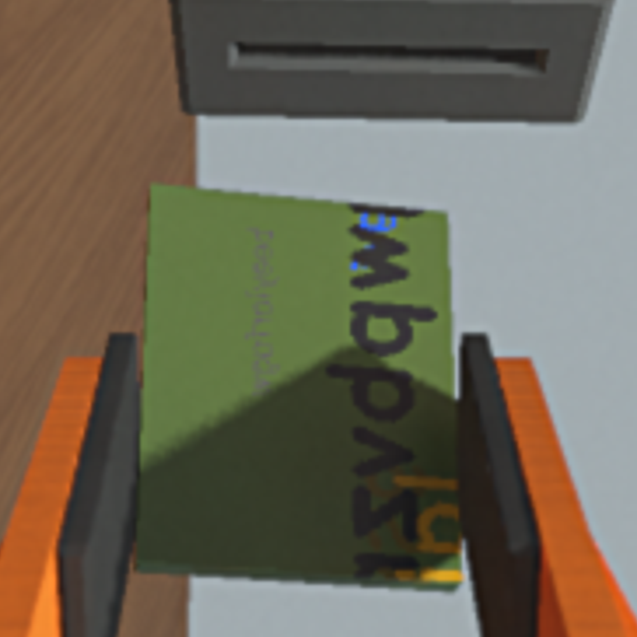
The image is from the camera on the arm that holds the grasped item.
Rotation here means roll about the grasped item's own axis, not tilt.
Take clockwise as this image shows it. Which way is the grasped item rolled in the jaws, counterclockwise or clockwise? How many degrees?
10.1 degrees clockwise

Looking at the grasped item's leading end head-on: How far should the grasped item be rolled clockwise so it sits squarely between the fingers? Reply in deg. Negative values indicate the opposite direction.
10.1

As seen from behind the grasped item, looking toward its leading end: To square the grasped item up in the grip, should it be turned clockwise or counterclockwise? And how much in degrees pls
10.1 degrees counterclockwise
